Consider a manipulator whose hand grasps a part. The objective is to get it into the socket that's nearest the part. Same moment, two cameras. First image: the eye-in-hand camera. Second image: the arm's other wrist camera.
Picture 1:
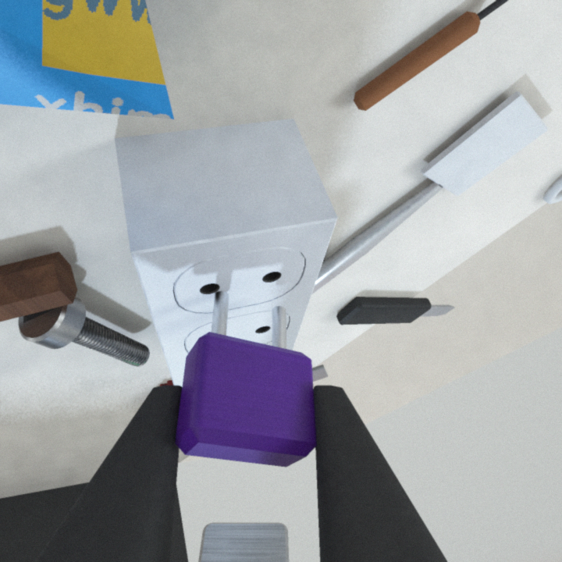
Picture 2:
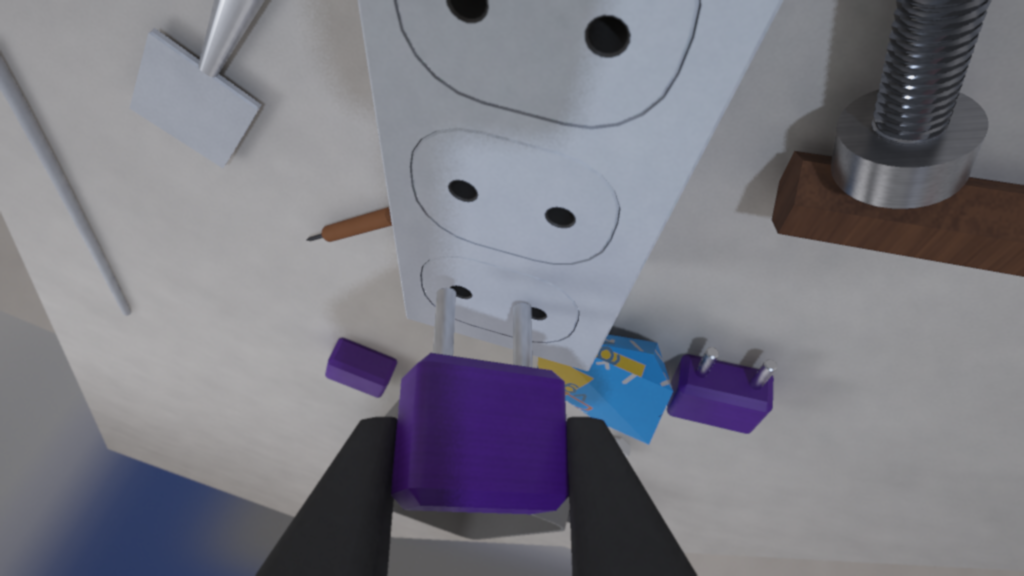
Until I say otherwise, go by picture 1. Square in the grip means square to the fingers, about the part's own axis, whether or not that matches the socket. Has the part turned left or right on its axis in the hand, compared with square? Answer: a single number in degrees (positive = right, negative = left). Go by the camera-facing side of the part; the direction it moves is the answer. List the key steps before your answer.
Across its tip, its midline runs from (215, 292) to (284, 310)
Square in the fingers, that would run from (213, 301) to (288, 301)
So it's rolled about 25° right
Final answer: 25
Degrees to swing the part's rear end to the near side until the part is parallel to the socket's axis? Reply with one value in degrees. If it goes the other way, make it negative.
-8
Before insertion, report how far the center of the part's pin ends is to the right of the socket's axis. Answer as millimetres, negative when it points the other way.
1.3
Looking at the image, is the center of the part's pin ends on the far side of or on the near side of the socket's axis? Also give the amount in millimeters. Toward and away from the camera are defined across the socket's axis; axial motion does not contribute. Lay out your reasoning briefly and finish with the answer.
Picture 1: tip at (251, 301), socket at (241, 283)
Picture 2: tip at (485, 298), socket at (497, 303)
Let g be the gap along the axis, d the offset away from picture 1's camera, and s the offset to the right in picture 1
s ≈ 1.3 mm
In picture 1 it looks 6.3 mm out along the axis: 0.87 g + 0.5 d = 6.3
In picture 2 it looks -0.1 mm out along the axis: 0.87 g - 0.47 d + 0.13 s = -0.1
Solving: g = 3.3 mm, d = 6.8 mm
Final answer: 6.8 mm to the far side
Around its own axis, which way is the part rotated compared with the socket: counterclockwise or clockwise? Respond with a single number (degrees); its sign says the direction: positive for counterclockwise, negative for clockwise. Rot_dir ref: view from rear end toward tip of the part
-21
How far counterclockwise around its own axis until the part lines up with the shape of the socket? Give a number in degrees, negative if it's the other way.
21
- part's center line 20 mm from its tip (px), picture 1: (249, 360)
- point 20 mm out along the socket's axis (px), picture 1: (258, 343)
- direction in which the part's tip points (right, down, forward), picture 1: [0.00, -0.81, 0.59]
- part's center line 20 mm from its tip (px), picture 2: (483, 382)
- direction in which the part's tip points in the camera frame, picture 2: [0.00, -0.90, 0.44]
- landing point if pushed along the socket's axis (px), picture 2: (489, 286)
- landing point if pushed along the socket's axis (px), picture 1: (248, 292)
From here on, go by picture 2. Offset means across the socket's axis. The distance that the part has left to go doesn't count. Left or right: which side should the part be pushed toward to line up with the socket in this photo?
right
